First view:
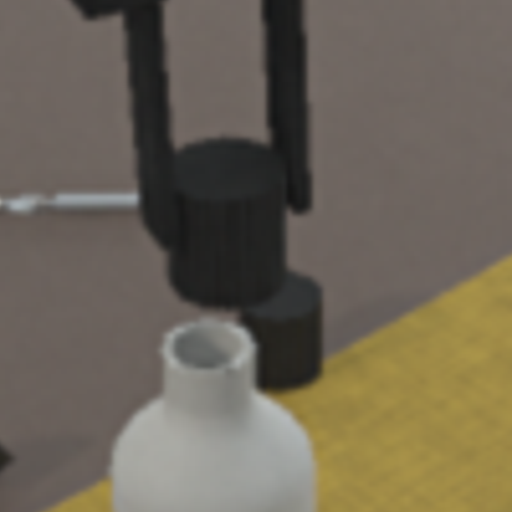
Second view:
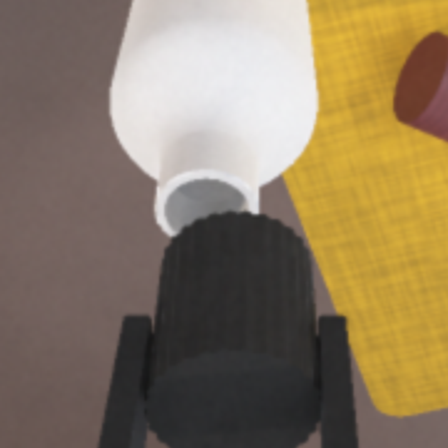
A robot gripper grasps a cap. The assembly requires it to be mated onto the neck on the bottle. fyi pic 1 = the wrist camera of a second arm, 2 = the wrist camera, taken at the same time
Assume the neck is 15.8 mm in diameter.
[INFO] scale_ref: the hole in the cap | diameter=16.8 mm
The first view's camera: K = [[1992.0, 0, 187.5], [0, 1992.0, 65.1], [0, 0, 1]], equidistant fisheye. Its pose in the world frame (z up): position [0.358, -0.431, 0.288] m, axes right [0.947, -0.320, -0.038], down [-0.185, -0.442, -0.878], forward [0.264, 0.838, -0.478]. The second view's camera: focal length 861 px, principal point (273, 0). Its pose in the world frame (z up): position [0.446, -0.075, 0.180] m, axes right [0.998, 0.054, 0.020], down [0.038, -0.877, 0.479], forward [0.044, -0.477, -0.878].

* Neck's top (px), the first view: (207, 346)
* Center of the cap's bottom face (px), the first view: (227, 276)
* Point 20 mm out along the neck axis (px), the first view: (203, 251)
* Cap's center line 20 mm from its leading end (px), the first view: (224, 177)
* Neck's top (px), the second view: (207, 211)
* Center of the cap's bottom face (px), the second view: (237, 267)
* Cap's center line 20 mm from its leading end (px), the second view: (234, 396)
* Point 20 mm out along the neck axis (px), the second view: (199, 318)
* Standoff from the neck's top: 13 mm
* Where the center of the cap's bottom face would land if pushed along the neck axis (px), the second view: (238, 204)
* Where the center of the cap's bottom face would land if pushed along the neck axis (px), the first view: (229, 335)
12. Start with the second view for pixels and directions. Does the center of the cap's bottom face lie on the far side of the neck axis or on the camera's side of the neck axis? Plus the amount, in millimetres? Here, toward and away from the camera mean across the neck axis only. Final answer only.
Camera's side, 2 mm
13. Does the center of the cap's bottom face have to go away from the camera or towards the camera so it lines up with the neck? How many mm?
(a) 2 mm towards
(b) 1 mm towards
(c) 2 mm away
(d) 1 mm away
c
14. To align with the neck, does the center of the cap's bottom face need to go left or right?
Left
